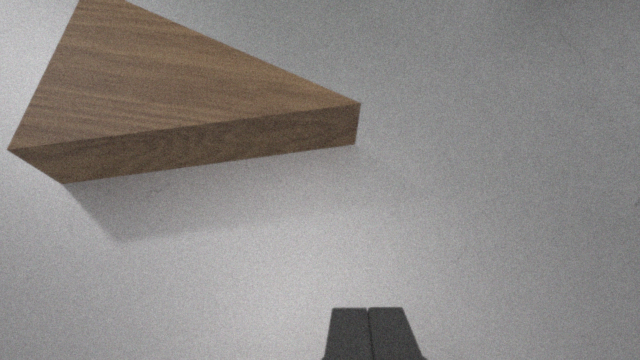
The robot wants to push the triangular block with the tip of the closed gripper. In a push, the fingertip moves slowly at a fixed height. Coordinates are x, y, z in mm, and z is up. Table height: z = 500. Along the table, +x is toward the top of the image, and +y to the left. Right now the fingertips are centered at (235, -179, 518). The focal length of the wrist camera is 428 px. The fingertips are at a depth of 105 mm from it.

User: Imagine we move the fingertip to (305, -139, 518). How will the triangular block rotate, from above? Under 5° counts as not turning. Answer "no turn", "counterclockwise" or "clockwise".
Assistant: counterclockwise

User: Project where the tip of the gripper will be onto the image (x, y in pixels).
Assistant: (224, 95)

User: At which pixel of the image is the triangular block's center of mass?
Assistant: (165, 98)
